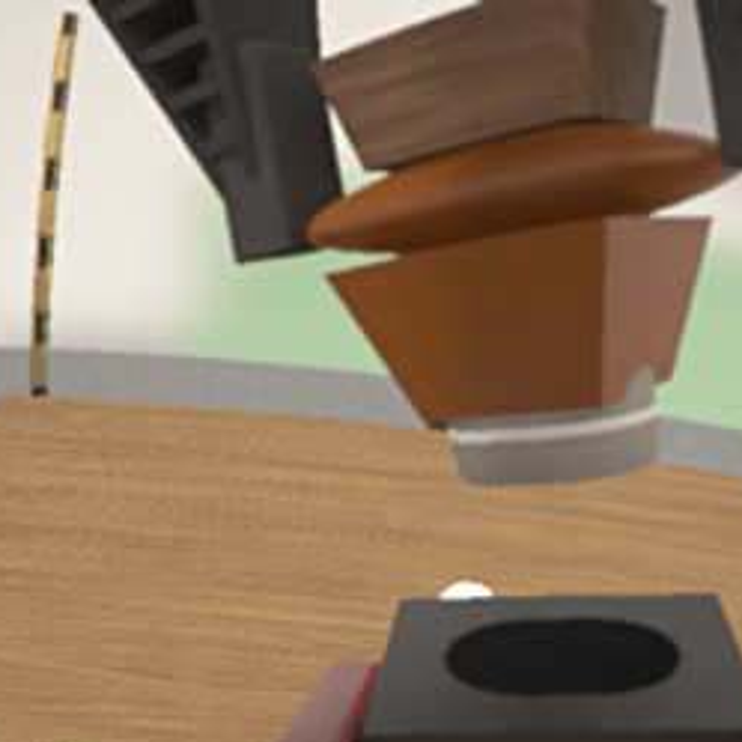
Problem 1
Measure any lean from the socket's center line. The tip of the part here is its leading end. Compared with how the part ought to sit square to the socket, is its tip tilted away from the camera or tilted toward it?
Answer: Toward it
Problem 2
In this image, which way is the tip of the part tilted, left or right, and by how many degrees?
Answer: Right, 8 degrees
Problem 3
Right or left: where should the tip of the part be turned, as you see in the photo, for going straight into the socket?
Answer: left
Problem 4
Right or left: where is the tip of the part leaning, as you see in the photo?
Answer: right
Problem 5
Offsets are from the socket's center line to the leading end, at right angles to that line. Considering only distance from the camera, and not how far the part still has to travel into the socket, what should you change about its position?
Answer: Move it closer to the camera
